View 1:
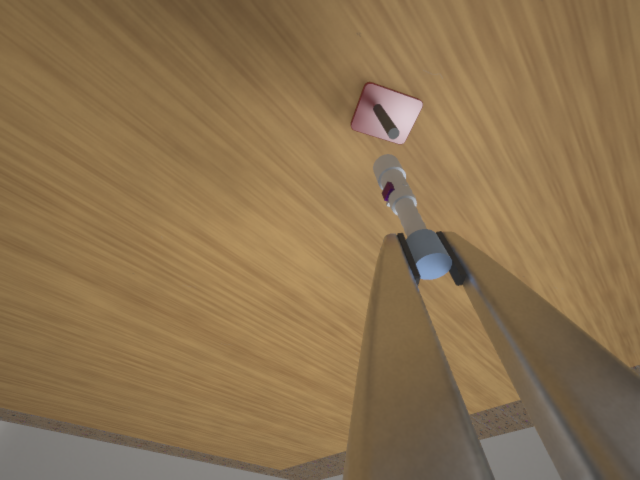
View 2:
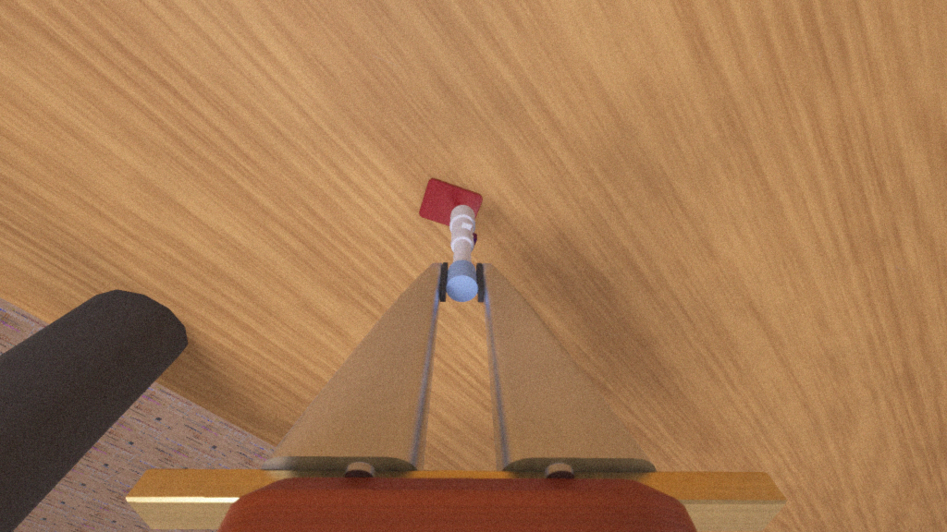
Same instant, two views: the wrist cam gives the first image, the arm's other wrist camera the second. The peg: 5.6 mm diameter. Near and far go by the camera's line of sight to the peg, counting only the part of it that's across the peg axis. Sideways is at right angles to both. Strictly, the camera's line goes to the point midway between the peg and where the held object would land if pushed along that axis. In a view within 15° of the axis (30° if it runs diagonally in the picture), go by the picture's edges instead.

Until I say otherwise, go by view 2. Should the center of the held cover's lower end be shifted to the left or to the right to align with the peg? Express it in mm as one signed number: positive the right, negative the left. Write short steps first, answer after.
Leading end at x=462, y=216, peg at x=458, y=240
Gap along the axis ≈ 2.3 mm
Pushed straight on, it lands at x=462, y=214
Its miss has a component of 4.0 px to the right
Scale that way ≈ 1.74 px/mm
Offset = 4.0 / 1.74 = 2.3 mm
Answer: -2.3
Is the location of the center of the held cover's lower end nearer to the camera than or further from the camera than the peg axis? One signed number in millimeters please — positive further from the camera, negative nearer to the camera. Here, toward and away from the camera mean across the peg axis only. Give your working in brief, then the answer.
View 2: leading end at x=462, y=216, peg at x=458, y=240
View 1: leading end at x=385, y=166, peg at x=393, y=133
Let g be the gap along the axis, d the offset away from view 2's camera, and s the offset to the right in view 2
s ≈ 2.3 mm
In view 2 it looks -13.5 mm out along the axis: 0.43 g + 0.9 d - 0.01 s = -13.5
In view 1 it looks 11.1 mm out along the axis: 0.41 g - 0.71 d - 0.57 s = 11.1
Solving: g = 2.4 mm, d = -16.1 mm
Answer: -16.1
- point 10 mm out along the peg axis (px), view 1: x=398, y=141
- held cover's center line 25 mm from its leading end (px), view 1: x=397, y=190
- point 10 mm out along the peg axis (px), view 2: x=457, y=248
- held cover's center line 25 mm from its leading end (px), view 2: x=462, y=235
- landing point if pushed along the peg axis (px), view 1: x=384, y=164
